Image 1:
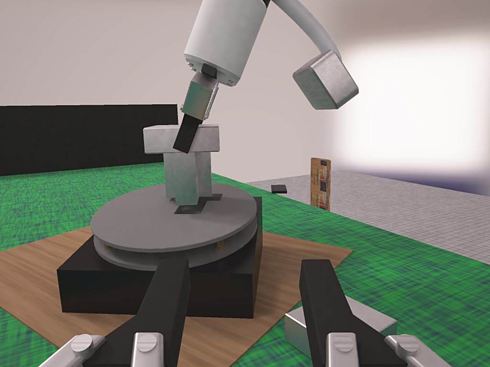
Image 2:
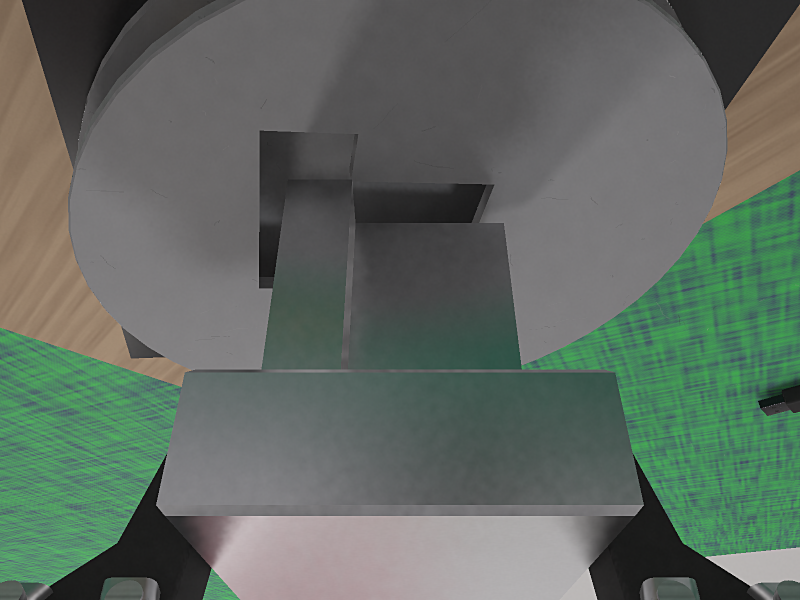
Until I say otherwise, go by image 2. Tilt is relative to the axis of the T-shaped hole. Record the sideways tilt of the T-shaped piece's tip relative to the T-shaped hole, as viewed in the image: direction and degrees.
Right, 8°
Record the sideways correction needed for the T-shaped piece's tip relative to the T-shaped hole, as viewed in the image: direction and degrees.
Left, 8°
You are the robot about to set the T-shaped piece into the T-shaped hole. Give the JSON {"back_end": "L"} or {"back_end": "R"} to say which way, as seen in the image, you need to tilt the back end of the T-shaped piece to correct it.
{"back_end": "R"}
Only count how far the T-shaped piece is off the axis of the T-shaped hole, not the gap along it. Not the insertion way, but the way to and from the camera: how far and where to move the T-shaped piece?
4 mm closer to the camera
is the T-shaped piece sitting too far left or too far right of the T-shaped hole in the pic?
too far right
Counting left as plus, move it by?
4 mm
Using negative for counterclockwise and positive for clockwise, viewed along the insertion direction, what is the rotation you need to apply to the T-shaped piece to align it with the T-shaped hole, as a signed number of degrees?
+10°
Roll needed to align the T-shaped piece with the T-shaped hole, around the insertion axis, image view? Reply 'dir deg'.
cw 10
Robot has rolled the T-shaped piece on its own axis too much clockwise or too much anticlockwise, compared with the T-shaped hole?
anticlockwise
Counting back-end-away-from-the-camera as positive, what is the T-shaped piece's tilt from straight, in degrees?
-2 degrees
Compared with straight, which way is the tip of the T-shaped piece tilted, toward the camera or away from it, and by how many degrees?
Away from the camera, 2°
